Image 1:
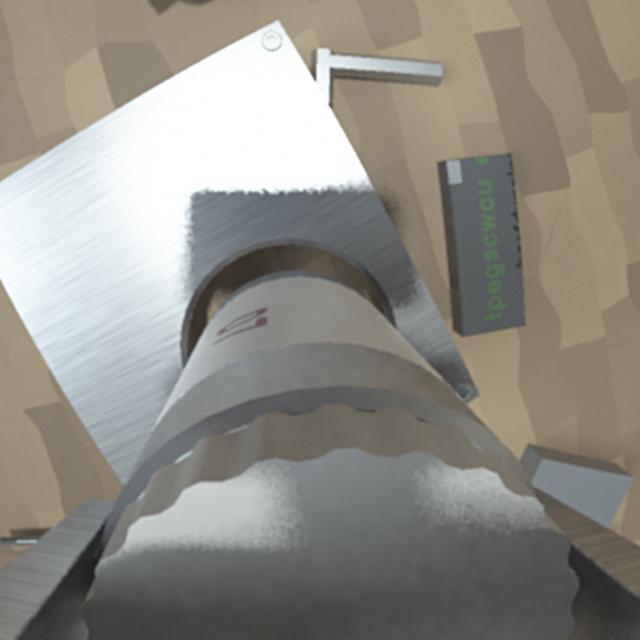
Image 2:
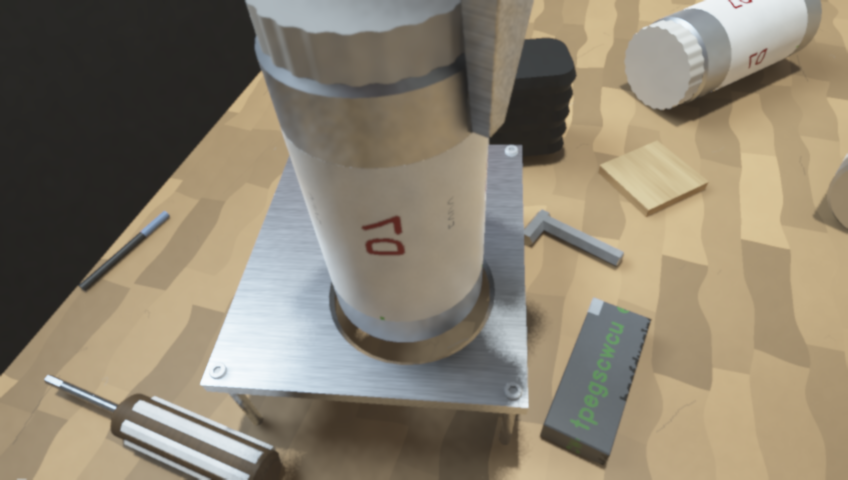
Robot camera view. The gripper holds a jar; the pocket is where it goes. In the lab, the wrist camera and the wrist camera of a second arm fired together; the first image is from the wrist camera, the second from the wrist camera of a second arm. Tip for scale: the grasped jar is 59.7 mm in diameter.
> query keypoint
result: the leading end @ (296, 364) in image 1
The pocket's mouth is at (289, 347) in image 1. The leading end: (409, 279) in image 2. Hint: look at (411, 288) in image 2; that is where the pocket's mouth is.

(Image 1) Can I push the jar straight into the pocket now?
Yes. It's lined up and straight, so push it straight in.
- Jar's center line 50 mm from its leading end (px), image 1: (304, 425)
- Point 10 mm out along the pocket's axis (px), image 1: (290, 356)
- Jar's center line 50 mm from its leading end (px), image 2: (397, 195)
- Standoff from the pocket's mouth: 10.9 mm
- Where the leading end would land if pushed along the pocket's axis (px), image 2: (411, 294)
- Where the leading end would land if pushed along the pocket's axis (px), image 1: (294, 355)

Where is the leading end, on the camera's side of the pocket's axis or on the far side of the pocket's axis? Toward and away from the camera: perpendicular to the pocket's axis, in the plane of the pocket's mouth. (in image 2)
Camera's side

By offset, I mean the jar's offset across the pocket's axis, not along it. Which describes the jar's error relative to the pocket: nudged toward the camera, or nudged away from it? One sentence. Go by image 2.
It's nudged toward the camera.
